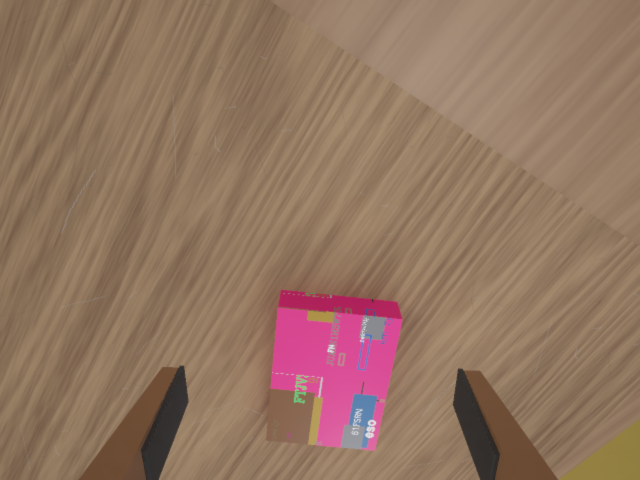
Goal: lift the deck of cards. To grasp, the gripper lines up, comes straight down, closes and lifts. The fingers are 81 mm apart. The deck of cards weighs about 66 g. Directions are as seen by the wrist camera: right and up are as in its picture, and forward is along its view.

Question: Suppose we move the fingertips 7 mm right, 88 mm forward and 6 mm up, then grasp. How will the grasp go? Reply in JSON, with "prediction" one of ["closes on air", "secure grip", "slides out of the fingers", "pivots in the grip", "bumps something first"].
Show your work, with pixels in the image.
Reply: Open fingertips: [252, 315] and [417, 316]
Their height above the table: 9 mm
Way in: clear.
The fingers overlap it by 8 mm from their tips.
Width at the pads: 59 mm
Once gripped, the pads press on it head-on.
Weight: about 66 g
Center of mass: [329, 373], 36 mm horizontally from the middle of where it's gripped
The pads can hold that.
Answer: {"prediction": "secure grip"}

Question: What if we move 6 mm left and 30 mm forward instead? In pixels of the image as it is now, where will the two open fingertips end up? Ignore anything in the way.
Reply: [193, 358] and [413, 360]

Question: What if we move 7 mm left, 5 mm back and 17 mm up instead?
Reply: [158, 331] and [435, 334]

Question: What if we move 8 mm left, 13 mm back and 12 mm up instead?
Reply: [144, 354] and [440, 357]

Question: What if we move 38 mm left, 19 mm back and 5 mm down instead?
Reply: [21, 425] and [330, 428]
